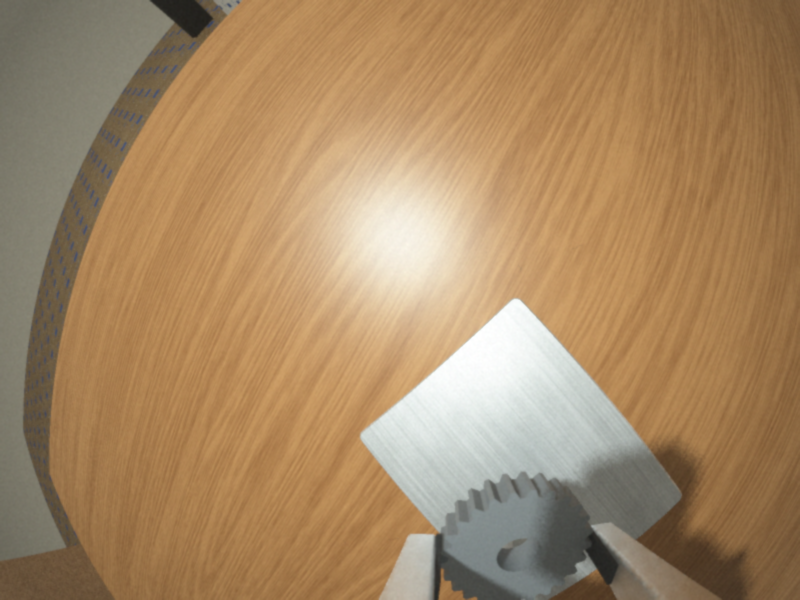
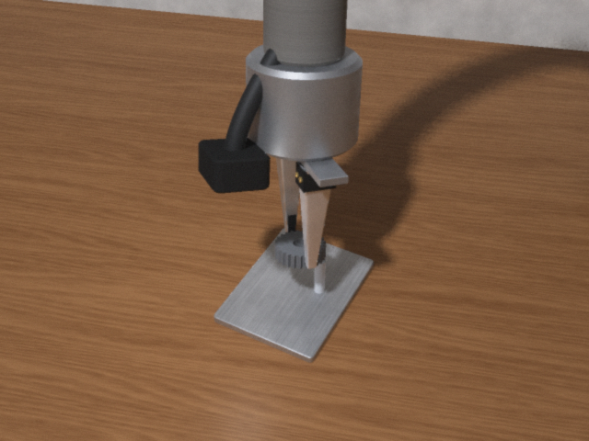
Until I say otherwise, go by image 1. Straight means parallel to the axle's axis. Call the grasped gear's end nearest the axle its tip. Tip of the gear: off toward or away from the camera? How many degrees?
Toward, 6°

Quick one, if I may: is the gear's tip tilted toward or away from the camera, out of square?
Toward

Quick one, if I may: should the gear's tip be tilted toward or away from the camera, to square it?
Away

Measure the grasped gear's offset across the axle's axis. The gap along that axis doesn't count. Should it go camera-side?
No.

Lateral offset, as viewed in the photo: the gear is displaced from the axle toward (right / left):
Right

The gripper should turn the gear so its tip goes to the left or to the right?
So the tip goes to the right.

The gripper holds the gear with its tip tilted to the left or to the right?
The tip is tilted to the left.
